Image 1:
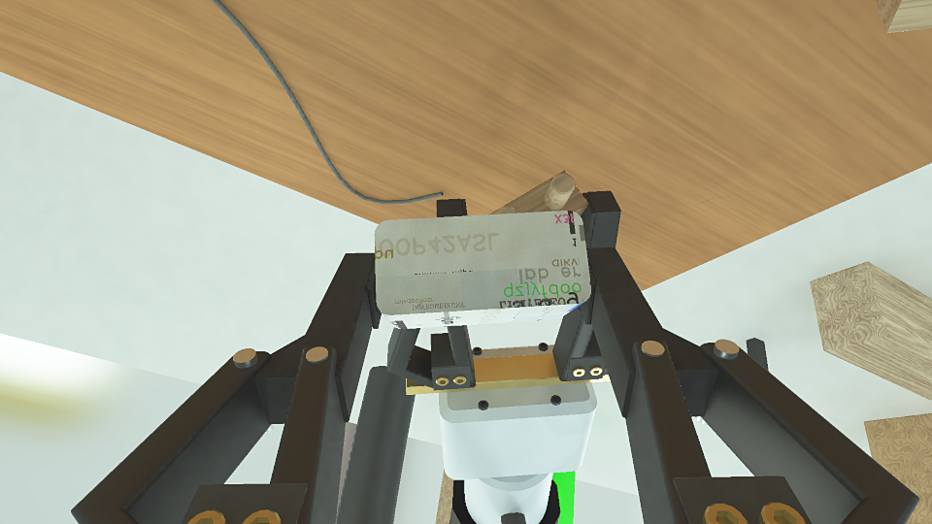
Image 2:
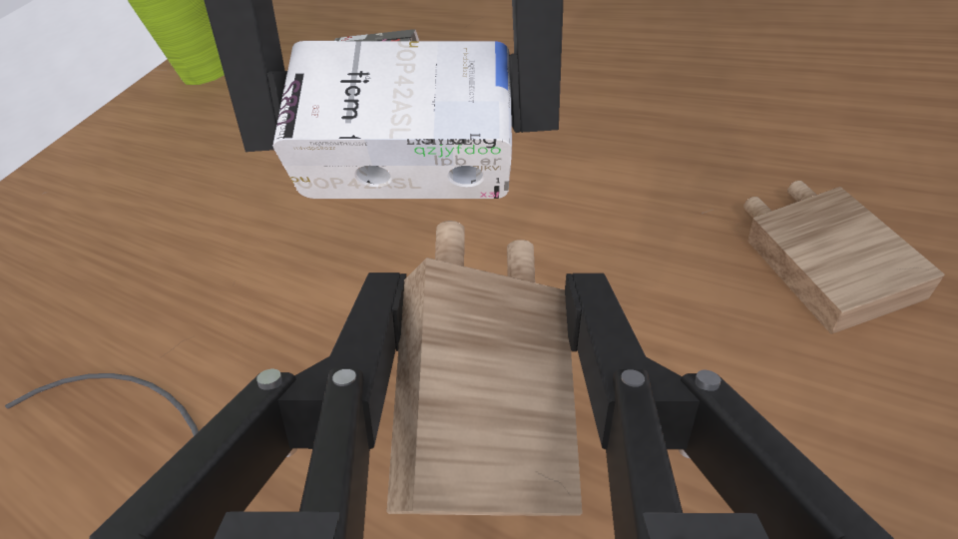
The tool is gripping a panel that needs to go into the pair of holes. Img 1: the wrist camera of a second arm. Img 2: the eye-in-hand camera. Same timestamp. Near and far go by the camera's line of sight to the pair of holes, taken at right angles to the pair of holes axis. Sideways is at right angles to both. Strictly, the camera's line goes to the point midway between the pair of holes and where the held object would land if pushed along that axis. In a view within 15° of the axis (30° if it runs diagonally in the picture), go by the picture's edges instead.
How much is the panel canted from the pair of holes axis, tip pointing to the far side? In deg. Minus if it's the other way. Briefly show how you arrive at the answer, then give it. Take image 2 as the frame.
Tip at (486, 236)
50 mm back along its center line: (486, 411)
If it were straight, that would be at (487, 412)
The difference has a component of 0.5 px to the near side
At about 0.74 px/mm, that's 0.5 / 0.74 = 0.7 mm
Its rear end leans asin(0.7 / 50) = 1° that way, so its tip points to the far side
Final answer: 1
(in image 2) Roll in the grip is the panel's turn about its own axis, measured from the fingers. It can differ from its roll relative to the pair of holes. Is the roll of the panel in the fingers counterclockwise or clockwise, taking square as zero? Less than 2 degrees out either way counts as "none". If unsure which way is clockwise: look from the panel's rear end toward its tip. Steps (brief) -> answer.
Across its tip, its midline runs from (438, 223) to (530, 248)
Square in the fingers, that would run from (433, 236) to (539, 236)
So it's rolled about 28° clockwise
Final answer: Clockwise
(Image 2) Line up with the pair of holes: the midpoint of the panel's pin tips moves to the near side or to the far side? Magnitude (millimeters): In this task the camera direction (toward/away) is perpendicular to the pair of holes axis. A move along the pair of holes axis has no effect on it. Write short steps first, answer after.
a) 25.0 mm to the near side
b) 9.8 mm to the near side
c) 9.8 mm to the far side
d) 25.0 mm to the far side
Image 2: tip at (486, 236), pair of holes at (419, 176)
Image 1: tip at (535, 199), pair of holes at (492, 277)
Let g be the gap along the axis, d the offset away from image 2's camera, and s the offset to the right in image 2
s ≈ 18.2 mm
In image 2 it looks 15.6 mm out along the axis: 0.83 g + 0.56 d - 0.05 s = 15.6
In image 1 it looks -29.2 mm out along the axis: 0.23 g - 0.87 d - 0.45 s = -29.2
Solving: g = 3.1 mm, d = 25.0 mm
Final answer: a
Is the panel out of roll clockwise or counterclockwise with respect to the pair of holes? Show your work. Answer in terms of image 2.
Across its tip, its midline runs from (438, 223) to (530, 248)
Matched to the pair of holes, that would run from (433, 236) to (539, 236)
So it's rolled about 28° clockwise
Final answer: Clockwise
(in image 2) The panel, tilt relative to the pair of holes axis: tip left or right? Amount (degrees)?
0 degrees
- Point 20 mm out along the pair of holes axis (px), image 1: (487, 289)
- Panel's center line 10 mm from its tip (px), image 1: (531, 210)
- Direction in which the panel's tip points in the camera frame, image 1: [0.03, -0.25, -0.97]
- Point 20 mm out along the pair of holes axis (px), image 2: (415, 248)
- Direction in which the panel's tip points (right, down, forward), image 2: [0.01, -0.90, 0.43]
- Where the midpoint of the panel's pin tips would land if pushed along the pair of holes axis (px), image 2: (486, 227)
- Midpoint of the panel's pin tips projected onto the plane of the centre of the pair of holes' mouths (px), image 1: (537, 196)
